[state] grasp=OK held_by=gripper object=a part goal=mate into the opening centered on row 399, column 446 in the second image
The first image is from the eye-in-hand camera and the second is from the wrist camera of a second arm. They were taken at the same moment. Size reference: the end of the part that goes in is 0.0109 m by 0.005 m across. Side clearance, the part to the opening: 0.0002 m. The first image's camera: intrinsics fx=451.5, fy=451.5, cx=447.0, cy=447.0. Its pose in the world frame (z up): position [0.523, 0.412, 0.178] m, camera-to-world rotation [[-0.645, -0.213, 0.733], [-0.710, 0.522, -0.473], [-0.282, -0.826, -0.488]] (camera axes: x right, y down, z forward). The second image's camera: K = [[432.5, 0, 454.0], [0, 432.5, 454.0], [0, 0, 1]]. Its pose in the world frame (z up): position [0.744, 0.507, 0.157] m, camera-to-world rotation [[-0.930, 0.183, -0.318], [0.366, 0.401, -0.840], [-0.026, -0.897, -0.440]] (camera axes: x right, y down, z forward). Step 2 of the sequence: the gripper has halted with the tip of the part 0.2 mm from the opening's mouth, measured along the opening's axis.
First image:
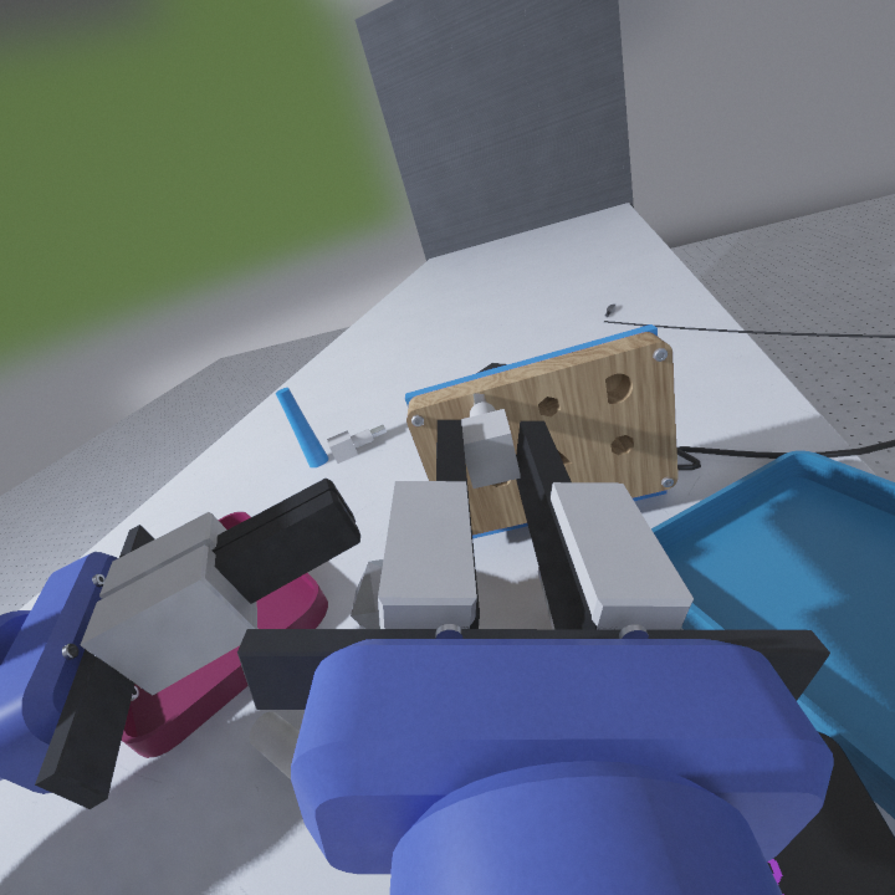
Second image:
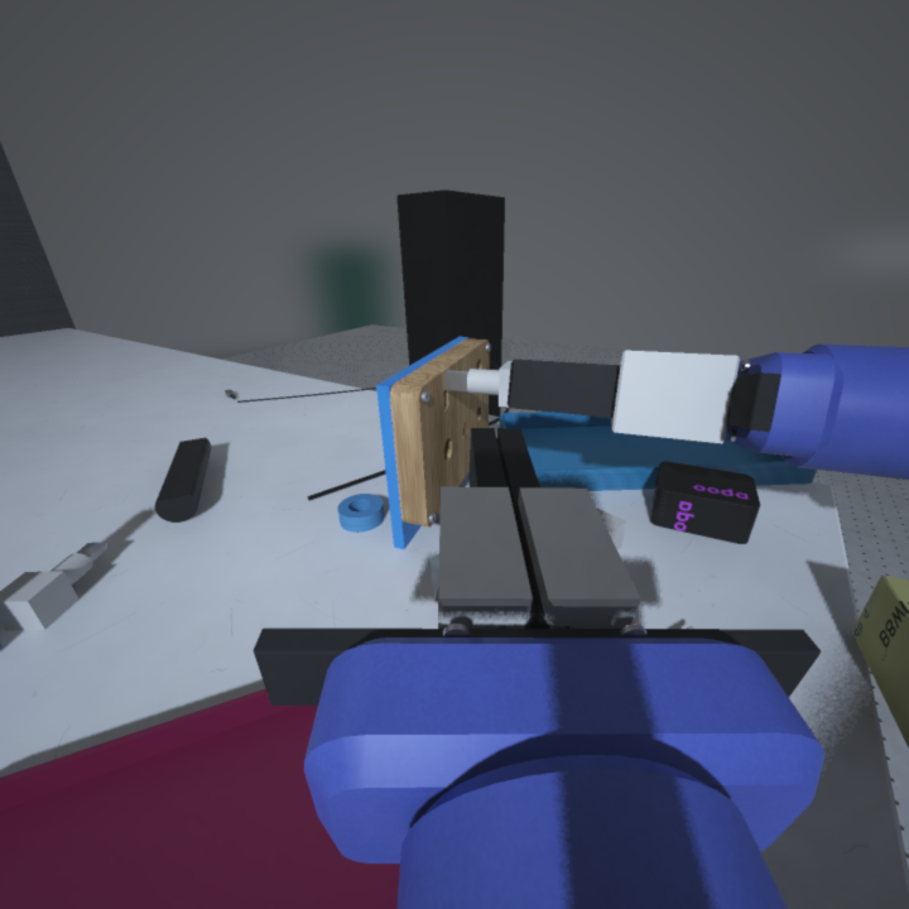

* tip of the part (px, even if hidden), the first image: (480, 402)
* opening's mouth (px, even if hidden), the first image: (484, 424)
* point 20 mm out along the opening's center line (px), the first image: (488, 445)
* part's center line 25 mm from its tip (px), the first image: (485, 428)
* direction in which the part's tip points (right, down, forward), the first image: [-0.01, -0.50, 0.87]
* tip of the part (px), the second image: (446, 379)
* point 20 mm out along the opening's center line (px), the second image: (481, 402)
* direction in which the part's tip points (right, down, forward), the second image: [-0.94, -0.12, 0.32]
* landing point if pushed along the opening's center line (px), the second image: (446, 379)
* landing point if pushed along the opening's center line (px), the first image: (480, 402)

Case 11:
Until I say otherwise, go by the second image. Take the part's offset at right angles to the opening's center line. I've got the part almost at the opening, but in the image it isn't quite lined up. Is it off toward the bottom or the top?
top

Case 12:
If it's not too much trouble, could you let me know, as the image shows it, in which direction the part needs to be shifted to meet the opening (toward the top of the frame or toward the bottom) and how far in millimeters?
Toward the bottom of the frame, 10.8 mm

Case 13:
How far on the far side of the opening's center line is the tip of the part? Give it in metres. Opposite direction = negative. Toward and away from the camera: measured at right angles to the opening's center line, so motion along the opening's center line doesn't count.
-0.0026

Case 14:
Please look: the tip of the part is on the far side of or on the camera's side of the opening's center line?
camera's side

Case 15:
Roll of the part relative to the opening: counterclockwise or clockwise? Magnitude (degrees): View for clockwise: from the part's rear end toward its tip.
1 degree clockwise

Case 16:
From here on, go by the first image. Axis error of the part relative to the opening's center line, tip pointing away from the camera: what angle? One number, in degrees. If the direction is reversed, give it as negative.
1

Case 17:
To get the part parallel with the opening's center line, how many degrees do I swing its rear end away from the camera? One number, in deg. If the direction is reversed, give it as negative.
1
